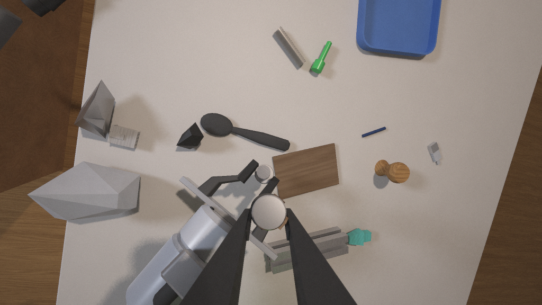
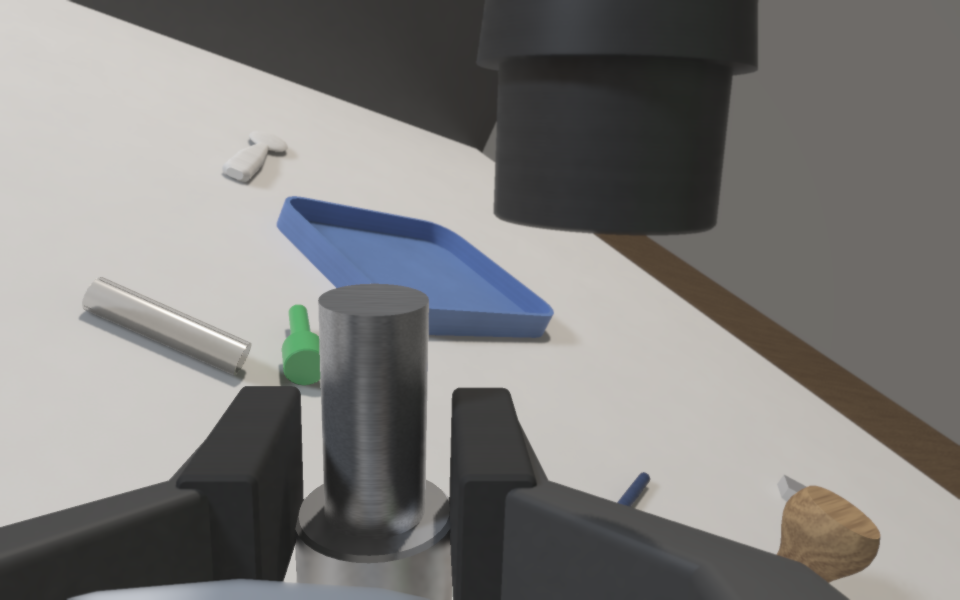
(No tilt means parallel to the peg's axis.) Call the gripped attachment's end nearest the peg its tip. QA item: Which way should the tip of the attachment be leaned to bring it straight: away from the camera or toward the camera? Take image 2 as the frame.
The tip should be leaned 4° away from the camera.

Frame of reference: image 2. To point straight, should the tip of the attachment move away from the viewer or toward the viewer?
away

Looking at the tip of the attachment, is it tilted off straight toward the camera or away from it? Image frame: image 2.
Toward

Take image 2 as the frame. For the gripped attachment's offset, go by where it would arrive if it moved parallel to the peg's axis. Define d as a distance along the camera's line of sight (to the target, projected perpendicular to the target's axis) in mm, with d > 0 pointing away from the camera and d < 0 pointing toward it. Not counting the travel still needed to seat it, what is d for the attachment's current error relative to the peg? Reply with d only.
-23.2

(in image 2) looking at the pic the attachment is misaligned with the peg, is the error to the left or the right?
to the right

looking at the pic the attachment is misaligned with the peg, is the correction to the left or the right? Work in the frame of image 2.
to the left

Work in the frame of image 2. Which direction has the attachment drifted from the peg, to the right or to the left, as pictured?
It has drifted to the right.
